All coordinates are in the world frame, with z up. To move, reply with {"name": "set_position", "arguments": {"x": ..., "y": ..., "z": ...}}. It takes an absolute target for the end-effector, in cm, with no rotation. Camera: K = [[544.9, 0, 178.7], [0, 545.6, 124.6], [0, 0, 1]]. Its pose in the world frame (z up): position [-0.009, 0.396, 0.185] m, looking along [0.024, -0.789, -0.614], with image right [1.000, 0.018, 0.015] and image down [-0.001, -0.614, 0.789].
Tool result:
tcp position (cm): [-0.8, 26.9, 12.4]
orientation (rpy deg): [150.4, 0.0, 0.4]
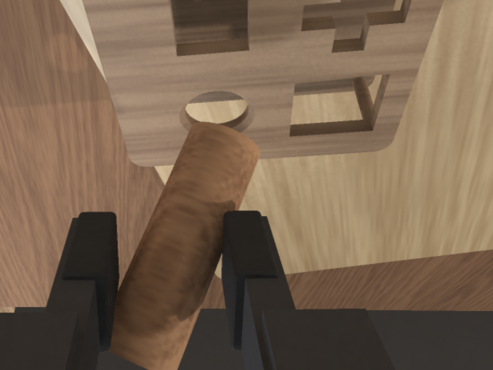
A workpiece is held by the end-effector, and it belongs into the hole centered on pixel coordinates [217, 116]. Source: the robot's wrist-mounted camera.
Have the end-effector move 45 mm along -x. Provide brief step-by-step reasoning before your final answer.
Now at [-0.8, 26.9, 12.4]
Move by [-4.5, 0.0, 0.0]
x: -0.8 - 4.5 = -5.3
y: 26.9 + 0.0 = 26.9
z: 12.4 + 0.0 = 12.4
=> {"name": "set_position", "arguments": {"x": -5.3, "y": 26.9, "z": 12.4}}
